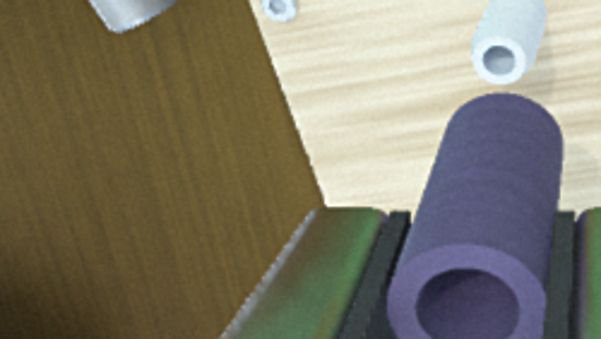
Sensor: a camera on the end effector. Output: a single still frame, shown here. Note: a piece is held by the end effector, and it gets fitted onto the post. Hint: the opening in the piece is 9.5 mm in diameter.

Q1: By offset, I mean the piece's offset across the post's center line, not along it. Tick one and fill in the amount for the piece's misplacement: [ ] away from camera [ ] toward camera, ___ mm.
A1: Away from camera, 4 mm
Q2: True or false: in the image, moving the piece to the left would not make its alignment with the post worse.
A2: True
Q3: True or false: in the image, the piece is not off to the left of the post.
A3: True
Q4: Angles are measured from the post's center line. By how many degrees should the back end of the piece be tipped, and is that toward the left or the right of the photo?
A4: 3°, toward the left.
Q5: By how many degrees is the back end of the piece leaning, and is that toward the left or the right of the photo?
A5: 3°, toward the right.
